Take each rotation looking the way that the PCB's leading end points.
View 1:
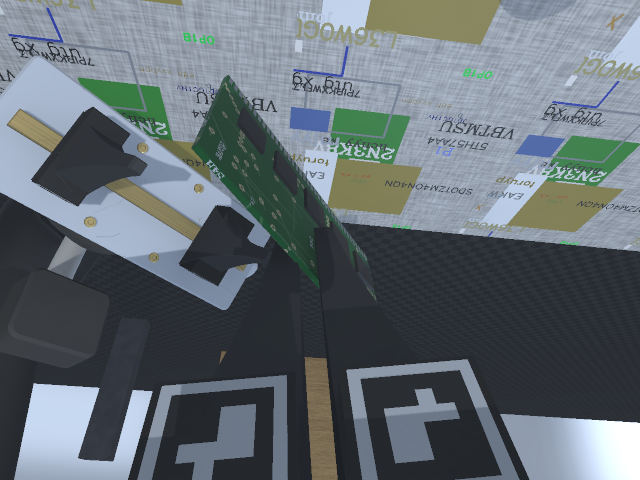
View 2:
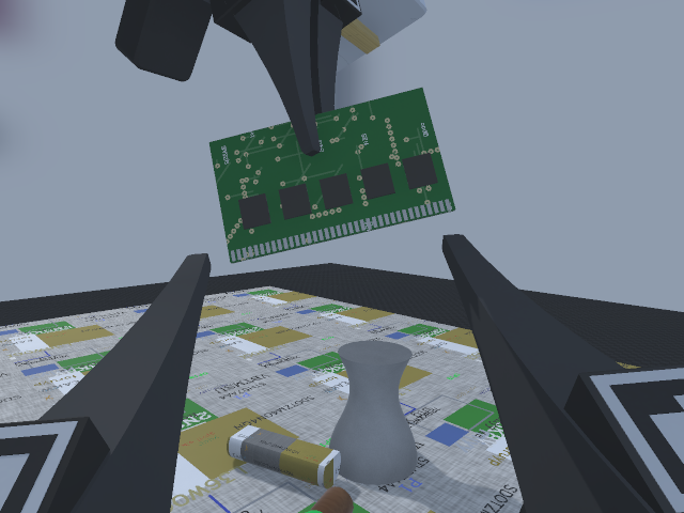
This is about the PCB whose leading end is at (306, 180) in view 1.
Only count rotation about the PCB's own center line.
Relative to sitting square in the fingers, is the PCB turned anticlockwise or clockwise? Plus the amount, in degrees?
30 degrees anticlockwise
